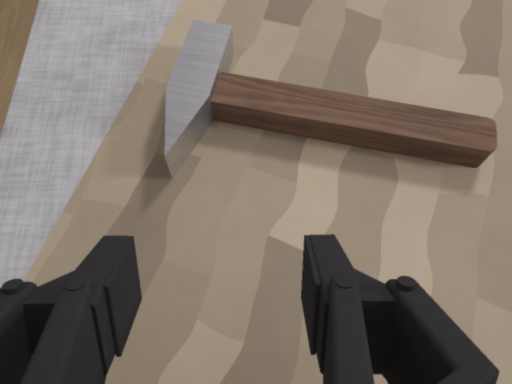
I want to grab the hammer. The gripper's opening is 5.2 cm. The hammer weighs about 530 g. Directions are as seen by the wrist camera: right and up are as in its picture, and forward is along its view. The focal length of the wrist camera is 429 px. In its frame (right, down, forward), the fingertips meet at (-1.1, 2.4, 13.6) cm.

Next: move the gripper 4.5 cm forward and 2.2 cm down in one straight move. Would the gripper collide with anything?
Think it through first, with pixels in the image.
Path of the gripper's tip: (220, 267) to (228, 300)
Height above the table: 10.2 cm to 5.2 cm
Nothing is in the way.
Answer: No

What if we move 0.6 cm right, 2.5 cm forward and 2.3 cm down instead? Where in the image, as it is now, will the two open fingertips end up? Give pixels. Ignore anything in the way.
(172, 317) and (311, 316)

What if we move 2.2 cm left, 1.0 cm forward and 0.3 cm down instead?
(80, 272) and (233, 271)

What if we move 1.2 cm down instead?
(138, 306) and (302, 305)
